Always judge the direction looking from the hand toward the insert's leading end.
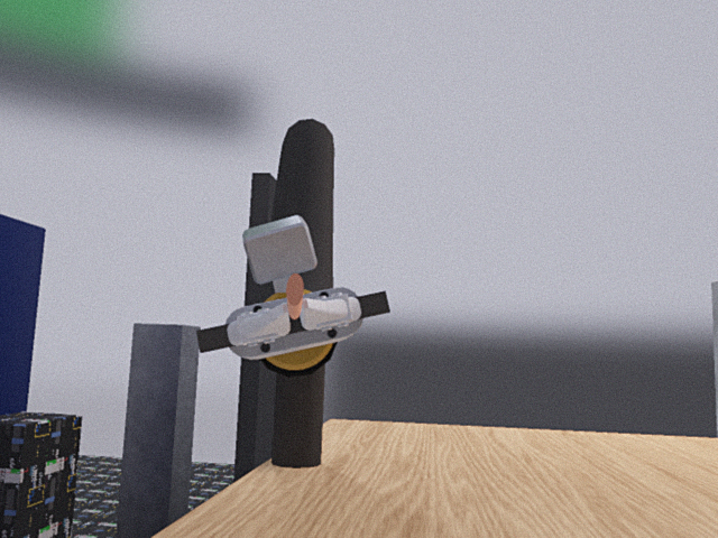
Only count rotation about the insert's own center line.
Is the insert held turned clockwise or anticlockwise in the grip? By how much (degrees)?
anticlockwise, 14°

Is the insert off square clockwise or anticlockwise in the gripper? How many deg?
anticlockwise, 14°
